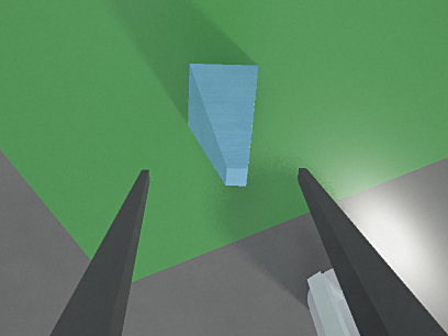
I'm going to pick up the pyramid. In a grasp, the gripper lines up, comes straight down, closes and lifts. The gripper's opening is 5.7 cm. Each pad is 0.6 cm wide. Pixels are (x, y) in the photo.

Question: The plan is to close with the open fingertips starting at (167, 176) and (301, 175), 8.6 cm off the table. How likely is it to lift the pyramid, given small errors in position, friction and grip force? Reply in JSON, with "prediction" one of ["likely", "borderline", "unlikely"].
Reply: {"prediction": "borderline"}
